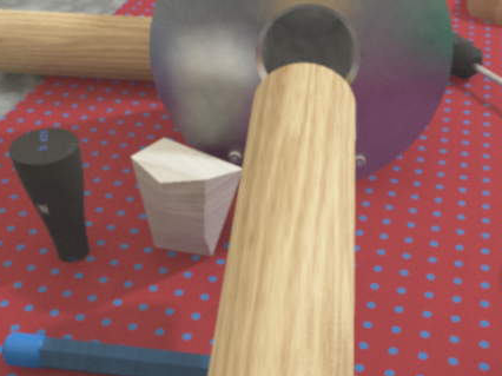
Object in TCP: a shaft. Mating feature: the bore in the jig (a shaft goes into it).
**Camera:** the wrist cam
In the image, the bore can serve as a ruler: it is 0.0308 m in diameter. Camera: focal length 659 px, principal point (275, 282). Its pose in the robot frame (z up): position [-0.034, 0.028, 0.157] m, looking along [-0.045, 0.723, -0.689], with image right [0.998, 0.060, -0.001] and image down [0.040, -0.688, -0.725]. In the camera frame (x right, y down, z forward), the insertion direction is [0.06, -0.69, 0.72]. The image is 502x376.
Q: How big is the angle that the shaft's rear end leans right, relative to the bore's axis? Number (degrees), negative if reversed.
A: -1

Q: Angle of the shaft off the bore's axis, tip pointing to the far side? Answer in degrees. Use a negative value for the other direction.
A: -8

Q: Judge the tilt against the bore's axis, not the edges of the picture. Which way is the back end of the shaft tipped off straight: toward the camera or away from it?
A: The back end is tipped away from the camera.

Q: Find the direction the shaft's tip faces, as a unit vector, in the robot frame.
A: [0.02, 0.99, 0.13]

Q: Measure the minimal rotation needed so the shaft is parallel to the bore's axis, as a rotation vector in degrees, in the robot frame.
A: [-8, 0, 1]

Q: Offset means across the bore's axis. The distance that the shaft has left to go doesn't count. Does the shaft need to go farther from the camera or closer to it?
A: Farther from the camera, by 3.4 mm.

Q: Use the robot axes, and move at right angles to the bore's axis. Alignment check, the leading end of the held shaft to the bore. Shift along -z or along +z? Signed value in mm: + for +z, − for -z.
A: -3.4

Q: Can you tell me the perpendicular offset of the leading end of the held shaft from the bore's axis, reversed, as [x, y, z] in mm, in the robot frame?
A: [0.1, 0.0, -3.4]
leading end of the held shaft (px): (304, 108)
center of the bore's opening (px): (307, 57)
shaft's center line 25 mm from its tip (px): (299, 167)
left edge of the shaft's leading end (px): (253, 105)
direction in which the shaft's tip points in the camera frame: [0.08, -0.78, 0.63]
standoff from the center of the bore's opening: 40.1 mm
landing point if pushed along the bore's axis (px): (307, 47)
